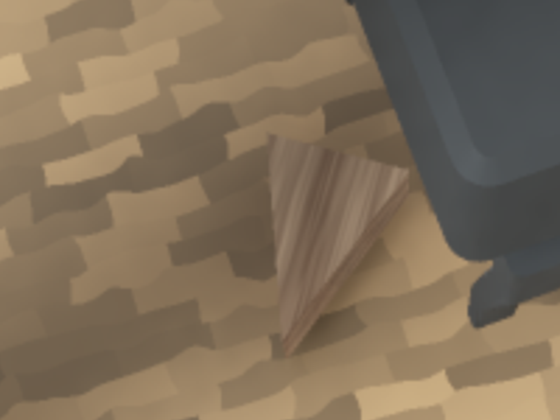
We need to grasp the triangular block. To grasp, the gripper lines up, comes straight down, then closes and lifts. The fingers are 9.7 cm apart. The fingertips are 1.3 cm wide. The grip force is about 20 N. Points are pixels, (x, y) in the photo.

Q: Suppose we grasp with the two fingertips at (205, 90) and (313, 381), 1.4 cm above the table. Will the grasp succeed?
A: Yes
